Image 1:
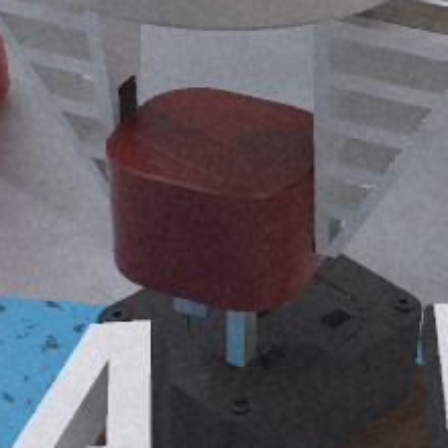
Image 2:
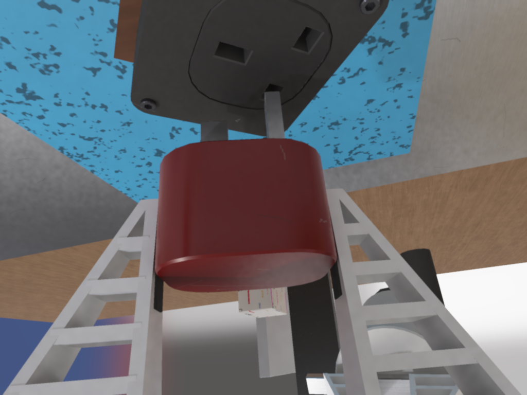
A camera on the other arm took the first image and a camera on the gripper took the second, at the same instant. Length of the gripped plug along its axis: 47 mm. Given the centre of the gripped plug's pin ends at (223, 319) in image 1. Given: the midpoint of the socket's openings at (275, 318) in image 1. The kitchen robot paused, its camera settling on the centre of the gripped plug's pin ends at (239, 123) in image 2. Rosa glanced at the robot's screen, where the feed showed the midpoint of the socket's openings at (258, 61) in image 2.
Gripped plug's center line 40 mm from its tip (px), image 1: (221, 167)
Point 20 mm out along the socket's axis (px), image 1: (277, 250)
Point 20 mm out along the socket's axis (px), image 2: (263, 119)
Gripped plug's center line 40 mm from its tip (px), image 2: (246, 248)
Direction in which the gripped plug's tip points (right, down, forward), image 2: [-0.08, -0.91, 0.42]
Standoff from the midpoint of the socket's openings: 9.1 mm
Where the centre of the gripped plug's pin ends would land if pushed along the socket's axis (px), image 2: (237, 99)
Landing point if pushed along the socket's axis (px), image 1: (224, 349)
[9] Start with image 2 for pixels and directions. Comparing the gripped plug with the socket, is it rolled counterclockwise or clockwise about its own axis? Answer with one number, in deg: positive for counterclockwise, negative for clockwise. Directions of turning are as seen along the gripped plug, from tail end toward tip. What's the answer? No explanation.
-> +22.8
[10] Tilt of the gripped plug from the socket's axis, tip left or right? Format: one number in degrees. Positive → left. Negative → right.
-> 0.0
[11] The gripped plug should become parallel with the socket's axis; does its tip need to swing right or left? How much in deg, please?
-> 0.0 deg
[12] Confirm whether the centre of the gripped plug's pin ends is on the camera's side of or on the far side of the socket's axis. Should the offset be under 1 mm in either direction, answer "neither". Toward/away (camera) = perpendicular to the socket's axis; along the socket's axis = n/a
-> Far side
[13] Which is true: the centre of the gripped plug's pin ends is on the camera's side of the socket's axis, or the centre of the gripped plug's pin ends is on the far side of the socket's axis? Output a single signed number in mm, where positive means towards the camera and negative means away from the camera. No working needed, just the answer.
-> -15.6
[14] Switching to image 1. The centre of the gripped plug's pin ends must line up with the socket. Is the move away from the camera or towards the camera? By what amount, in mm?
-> Away, 11.9 mm
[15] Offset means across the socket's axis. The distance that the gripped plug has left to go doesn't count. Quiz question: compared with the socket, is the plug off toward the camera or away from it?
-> Toward it
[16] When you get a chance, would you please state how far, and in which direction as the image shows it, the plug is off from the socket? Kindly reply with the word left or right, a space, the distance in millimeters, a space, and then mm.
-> left 12.2 mm
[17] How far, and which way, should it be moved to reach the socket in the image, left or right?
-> 12.2 mm right
